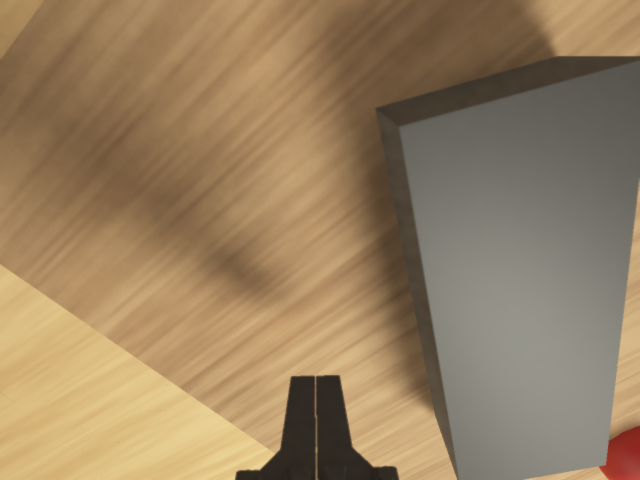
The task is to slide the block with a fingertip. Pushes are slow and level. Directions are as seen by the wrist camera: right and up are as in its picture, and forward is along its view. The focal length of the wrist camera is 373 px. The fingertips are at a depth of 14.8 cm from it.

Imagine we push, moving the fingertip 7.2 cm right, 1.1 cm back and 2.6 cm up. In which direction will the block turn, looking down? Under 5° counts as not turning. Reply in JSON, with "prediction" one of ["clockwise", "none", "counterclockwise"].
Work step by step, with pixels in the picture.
The push goes from (315, 385) to (512, 326).
In the picture, it goes mostly right.
The center of mass is at (502, 304). Projected to the push's height, it's at (518, 325).
The push's line passes through the center of mass.
Pushing right, through the center of mass, slides it with almost no turn.
Answer: {"prediction": "none"}

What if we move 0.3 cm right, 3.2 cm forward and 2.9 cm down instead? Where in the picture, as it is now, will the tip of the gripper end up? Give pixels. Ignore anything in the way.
(321, 420)

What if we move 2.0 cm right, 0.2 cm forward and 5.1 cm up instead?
(365, 258)
